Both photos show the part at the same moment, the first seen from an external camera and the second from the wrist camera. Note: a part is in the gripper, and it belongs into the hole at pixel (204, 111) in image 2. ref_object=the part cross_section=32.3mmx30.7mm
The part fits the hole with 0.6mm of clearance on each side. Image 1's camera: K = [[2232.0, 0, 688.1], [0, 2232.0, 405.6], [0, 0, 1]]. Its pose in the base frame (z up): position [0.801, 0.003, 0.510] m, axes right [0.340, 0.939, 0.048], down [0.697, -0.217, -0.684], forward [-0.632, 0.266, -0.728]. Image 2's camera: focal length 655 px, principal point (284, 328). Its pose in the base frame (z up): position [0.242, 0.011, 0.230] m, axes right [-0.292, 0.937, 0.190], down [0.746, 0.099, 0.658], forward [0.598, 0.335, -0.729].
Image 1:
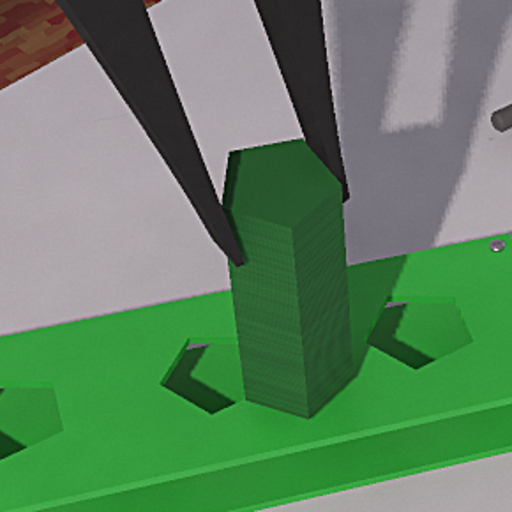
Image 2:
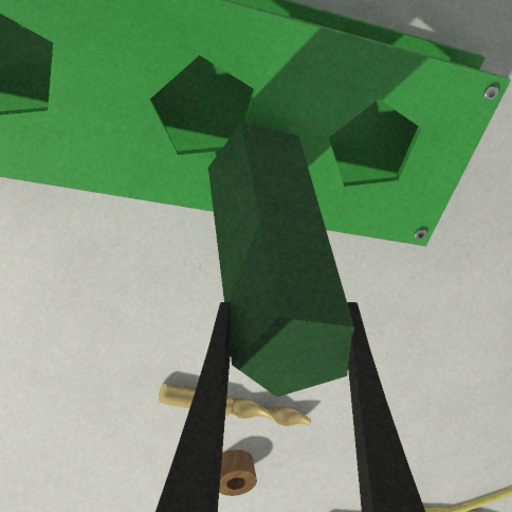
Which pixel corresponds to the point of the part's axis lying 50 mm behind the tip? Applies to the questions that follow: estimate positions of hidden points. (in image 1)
(285, 266)

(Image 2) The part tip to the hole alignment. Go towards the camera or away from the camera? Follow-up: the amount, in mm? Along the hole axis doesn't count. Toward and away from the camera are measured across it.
Towards, 21.3 mm

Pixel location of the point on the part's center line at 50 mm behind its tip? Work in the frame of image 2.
(278, 264)

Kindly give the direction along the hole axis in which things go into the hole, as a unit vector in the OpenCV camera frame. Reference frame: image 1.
[-0.05, 0.68, 0.73]

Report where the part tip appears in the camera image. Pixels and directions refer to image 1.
(295, 375)

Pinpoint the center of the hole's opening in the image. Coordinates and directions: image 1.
(218, 371)

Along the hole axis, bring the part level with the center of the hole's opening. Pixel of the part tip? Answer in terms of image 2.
(255, 158)

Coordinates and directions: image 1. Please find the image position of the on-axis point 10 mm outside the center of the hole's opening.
(214, 347)

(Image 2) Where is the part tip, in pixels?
(258, 164)

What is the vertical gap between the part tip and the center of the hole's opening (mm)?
4.4 mm

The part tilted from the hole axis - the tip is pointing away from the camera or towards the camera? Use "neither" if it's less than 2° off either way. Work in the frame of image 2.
Towards

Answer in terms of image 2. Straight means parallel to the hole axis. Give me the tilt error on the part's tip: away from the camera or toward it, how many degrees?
Toward the camera, 6°

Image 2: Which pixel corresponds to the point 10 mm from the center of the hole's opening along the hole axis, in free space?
(208, 124)

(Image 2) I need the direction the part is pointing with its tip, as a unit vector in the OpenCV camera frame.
[-0.15, -0.74, 0.65]

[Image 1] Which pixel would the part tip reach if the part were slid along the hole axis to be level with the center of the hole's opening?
(297, 385)

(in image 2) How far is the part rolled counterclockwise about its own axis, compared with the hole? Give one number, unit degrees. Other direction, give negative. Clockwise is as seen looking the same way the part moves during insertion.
+17

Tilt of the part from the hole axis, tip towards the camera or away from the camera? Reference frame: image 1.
Away

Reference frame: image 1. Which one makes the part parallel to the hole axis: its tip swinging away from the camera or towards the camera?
Towards
